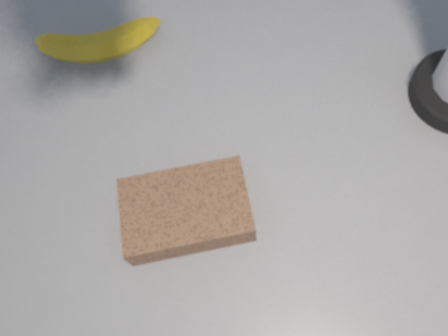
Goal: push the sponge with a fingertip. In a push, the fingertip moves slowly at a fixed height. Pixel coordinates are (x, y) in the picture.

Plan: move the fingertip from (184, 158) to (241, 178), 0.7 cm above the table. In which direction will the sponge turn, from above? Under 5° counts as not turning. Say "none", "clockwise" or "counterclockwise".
clockwise

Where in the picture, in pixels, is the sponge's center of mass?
(186, 210)

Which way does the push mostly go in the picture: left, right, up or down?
right
